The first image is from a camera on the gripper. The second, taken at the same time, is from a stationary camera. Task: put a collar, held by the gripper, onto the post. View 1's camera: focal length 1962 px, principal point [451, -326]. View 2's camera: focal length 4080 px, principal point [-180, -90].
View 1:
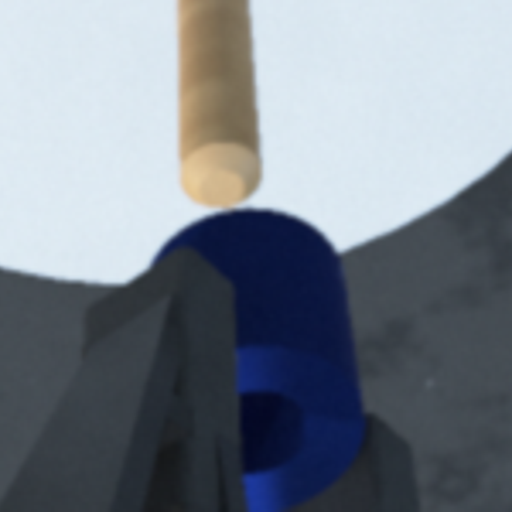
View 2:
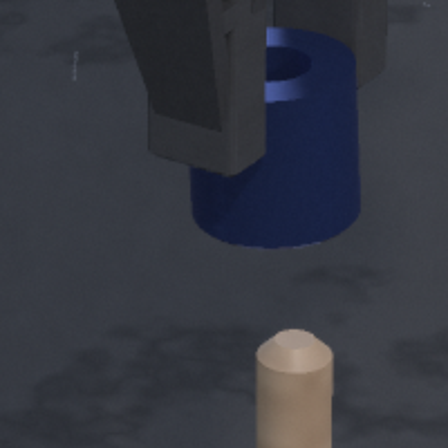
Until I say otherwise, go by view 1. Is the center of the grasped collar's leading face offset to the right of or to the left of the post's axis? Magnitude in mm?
1.3 mm right
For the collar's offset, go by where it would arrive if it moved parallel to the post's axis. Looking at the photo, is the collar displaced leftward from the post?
No
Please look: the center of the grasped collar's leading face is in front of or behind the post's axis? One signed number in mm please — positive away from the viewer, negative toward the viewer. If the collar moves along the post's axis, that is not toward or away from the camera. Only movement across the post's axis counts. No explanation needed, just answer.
-1.2
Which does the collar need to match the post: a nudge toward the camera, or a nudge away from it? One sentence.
It needs a nudge away from the camera.
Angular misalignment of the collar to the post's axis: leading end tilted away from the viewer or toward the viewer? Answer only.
away
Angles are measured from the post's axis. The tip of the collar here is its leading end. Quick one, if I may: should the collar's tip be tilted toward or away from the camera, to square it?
Toward
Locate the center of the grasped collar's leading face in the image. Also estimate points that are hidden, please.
[244, 286]
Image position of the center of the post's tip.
[221, 189]
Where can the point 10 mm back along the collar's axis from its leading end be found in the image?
[251, 392]
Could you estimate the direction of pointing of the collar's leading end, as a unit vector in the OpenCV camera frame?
[-0.14, -0.40, 0.91]
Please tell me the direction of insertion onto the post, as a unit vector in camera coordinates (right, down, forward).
[-0.13, -0.44, 0.89]
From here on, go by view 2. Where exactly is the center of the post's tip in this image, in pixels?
[294, 339]
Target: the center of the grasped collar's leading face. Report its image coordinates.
[276, 211]
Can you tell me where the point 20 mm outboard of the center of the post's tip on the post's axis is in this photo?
[296, 121]
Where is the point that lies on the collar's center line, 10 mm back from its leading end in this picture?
[271, 101]
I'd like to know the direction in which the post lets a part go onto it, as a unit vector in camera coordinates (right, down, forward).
[0.04, 0.92, 0.39]
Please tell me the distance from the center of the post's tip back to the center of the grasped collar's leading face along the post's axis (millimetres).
11.4
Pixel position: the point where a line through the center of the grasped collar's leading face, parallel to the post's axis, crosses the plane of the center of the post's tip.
[275, 334]
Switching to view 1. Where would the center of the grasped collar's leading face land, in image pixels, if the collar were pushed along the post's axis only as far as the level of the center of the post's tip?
[238, 174]
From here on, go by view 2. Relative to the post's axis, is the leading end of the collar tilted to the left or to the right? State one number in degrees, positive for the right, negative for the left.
3
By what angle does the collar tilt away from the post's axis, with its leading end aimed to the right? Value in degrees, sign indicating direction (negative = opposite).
3
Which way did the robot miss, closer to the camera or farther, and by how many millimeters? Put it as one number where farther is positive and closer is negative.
+0.7 mm
